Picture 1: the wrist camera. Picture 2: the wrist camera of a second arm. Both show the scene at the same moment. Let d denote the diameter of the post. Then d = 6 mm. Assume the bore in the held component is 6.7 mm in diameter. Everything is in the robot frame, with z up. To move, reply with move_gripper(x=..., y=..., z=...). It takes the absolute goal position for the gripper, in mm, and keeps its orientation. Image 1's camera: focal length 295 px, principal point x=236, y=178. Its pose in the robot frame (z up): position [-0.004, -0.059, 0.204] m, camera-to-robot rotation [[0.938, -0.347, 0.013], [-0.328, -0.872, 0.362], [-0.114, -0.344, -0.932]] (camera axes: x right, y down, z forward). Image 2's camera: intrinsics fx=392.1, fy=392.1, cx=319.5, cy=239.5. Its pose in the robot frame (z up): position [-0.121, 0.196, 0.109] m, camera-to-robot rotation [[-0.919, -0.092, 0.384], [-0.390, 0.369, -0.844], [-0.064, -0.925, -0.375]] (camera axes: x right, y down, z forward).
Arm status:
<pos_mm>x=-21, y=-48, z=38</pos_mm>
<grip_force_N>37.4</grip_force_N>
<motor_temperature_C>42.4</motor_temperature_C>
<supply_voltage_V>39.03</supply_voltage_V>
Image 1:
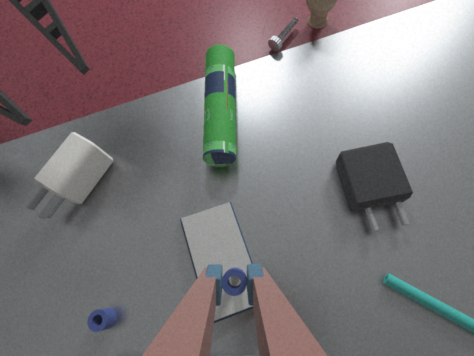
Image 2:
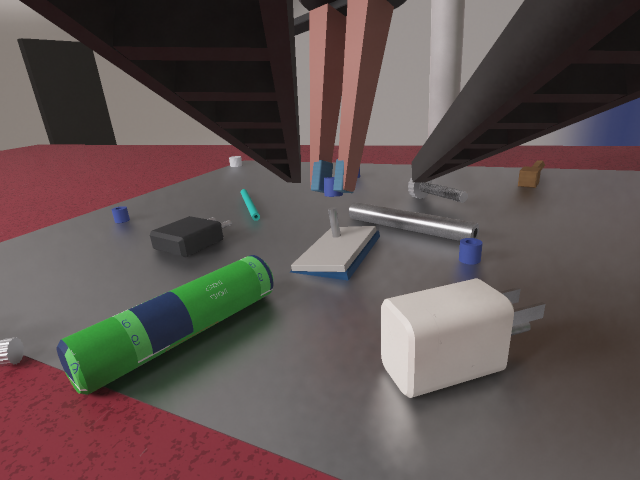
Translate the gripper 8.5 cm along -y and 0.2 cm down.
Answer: move_gripper(x=-21, y=-133, z=36)

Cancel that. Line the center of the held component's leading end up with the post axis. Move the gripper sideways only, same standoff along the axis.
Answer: move_gripper(x=-20, y=-45, z=38)

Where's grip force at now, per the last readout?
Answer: 37.4 N
